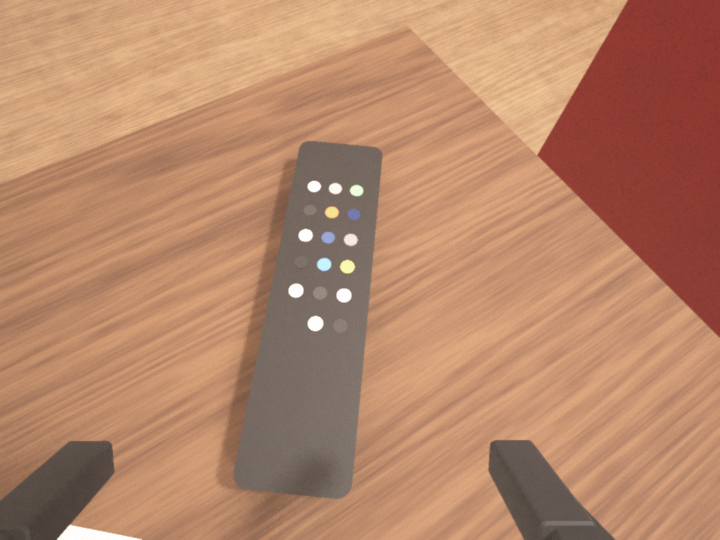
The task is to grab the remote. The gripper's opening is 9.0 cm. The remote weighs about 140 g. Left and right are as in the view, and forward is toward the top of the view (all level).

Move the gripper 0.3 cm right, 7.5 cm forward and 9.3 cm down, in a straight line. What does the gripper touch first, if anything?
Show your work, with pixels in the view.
Path of the gripper's tip: (303, 457) to (333, 306)
Height above the table: 10.5 cm to 1.2 cm
Nothing is in the way.
Answer: Nothing
